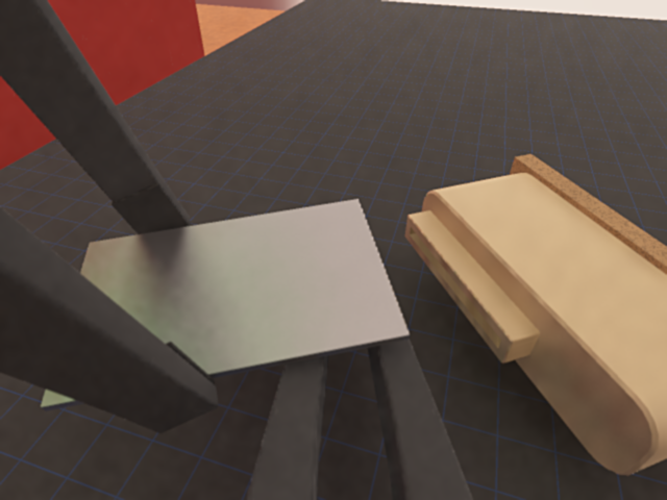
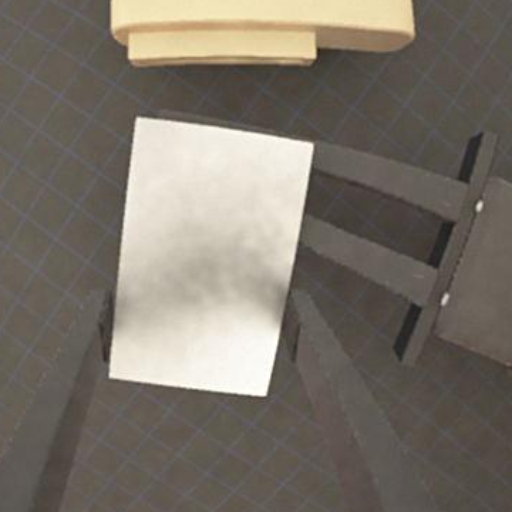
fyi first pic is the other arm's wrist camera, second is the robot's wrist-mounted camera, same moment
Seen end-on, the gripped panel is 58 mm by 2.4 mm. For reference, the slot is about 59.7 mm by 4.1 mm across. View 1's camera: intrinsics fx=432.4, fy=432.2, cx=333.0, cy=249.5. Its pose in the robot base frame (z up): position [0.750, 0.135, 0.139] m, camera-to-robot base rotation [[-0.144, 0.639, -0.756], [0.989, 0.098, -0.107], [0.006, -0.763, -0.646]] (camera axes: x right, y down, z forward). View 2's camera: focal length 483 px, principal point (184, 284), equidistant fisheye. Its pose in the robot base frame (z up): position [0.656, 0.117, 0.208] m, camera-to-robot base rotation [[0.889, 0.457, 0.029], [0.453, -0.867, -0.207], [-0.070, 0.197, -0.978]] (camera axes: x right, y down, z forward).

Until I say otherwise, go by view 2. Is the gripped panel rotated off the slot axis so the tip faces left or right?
Right
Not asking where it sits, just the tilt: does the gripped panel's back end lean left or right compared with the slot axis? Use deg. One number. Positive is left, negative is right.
8.7
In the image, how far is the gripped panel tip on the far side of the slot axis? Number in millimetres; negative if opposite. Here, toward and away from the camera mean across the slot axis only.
-18.3
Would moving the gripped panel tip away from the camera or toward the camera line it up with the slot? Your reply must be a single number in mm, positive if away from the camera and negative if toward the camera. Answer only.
18.3
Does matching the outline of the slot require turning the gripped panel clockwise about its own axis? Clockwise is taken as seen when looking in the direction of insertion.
No
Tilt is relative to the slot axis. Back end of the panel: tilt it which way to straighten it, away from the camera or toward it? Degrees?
Toward the camera, 4.0°
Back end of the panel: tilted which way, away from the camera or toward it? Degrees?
Away from the camera, 4.0°
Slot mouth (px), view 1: (448, 279)
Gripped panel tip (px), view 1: (380, 259)
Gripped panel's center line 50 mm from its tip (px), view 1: (217, 287)
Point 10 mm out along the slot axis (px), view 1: (423, 286)
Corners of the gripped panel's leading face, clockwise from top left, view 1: (358, 199), (409, 334), (408, 339), (358, 204)
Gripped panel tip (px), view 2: (226, 128)
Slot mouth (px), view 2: (222, 60)
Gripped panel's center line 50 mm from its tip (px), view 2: (204, 277)
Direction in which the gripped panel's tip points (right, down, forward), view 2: [0.13, -0.95, -0.27]
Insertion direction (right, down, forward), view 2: [-0.01, -0.98, -0.20]
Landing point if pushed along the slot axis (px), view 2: (224, 46)
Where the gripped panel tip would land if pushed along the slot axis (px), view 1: (459, 240)
